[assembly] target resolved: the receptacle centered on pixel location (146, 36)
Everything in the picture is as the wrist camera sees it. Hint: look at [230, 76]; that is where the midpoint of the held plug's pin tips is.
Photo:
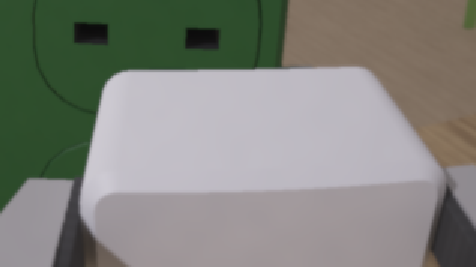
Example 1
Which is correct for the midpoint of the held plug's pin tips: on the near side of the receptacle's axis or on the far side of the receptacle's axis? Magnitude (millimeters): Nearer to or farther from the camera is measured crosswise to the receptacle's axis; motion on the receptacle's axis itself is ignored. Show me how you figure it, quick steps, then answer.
Tip at [230, 76], receptacle at [146, 36]
Gap along the axis ≈ 16.8 mm
Pushed straight in, it lands at [222, 42]
Its miss has a component of 11.8 px to the far side
Scale that way ≈ 4.74 px/mm
Offset = 11.8 / 4.74 = 2.5 mm
So: 2.5 mm to the far side

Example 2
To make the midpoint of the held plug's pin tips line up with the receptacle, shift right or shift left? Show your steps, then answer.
Tip at [230, 76], receptacle at [146, 36]
Gap along the axis ≈ 16.8 mm
Pushed straight in, it lands at [222, 42]
Its miss has a component of 75.9 px right
Scale that way ≈ 5.09 px/mm
Offset = 75.9 / 5.09 = 14.9 mm
So: left

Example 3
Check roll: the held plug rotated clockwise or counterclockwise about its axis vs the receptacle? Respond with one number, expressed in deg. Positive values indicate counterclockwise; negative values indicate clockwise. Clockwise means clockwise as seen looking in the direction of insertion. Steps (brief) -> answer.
Across its tip, its midline runs from [148, 77] to [310, 75]
Matched to the receptacle, that would run from [149, 73] to [310, 78]
So it's rolled about 3° counterclockwise
So: 3
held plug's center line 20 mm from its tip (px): [243, 132]
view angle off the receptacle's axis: 20 degrees
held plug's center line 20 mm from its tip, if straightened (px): [243, 132]
